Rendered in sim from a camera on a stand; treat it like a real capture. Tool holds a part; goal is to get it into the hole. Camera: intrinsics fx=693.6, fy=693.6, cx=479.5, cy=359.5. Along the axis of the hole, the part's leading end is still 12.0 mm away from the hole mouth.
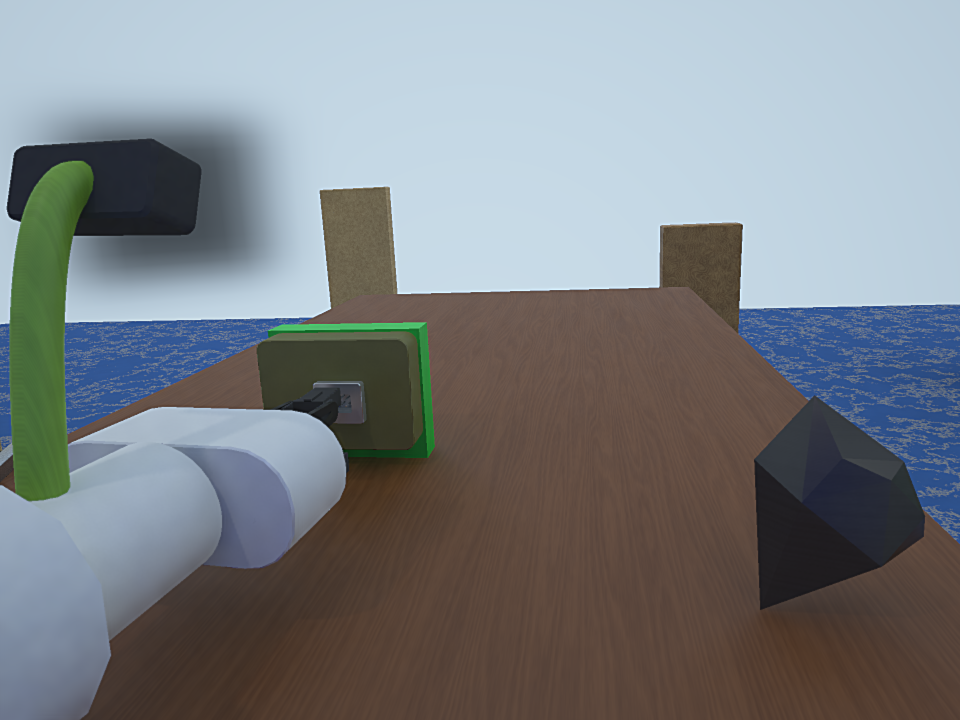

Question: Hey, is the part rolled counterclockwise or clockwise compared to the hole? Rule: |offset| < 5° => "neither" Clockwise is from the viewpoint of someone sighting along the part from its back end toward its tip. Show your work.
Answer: Across its tip, its midline runs from [327, 387] to [328, 405]
Matched to the hole, that would run from [327, 387] to [328, 405]
So it's rolled about 0°
Answer: neither

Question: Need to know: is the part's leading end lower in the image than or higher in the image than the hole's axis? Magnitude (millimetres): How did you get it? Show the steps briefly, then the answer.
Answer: Tip at [327, 396], hole at [338, 403]
Gap along the axis ≈ 12.0 mm
Pushed straight in, it lands at [335, 390]
Its miss has a component of 13.3 px up in the image
Scale that way ≈ 1.63 px/mm
Offset = 13.3 / 1.63 = 8.2 mm
Answer: Higher, 8.2 mm

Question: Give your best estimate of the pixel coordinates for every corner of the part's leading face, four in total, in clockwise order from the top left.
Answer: [314, 387], [340, 387], [341, 405], [315, 405]

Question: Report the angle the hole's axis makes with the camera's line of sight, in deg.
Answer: 27°

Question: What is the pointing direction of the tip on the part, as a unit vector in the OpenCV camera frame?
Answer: [0.15, -0.24, 0.96]

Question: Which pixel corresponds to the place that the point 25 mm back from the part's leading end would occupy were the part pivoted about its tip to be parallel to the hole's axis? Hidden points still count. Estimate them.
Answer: [310, 409]
